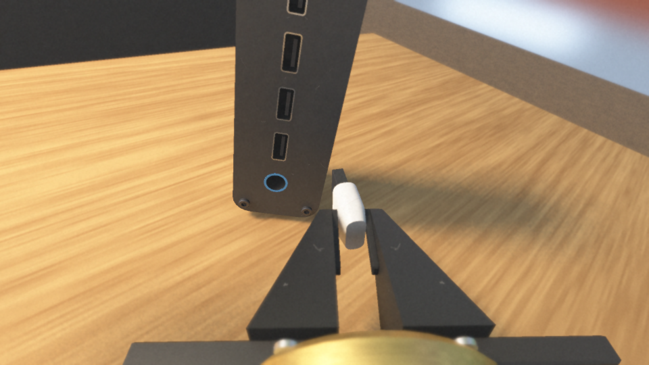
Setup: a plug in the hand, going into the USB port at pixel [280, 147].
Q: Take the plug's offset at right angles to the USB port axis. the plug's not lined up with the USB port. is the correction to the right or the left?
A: to the left

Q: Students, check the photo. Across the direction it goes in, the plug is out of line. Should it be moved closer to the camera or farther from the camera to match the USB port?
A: Closer

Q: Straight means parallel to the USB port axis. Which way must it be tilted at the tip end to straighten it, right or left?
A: right

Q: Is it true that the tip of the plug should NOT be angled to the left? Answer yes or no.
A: yes

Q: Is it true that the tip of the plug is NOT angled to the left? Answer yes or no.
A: no

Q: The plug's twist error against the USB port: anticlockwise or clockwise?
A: The twist error is anticlockwise.

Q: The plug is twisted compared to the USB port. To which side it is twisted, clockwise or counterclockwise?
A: Counterclockwise
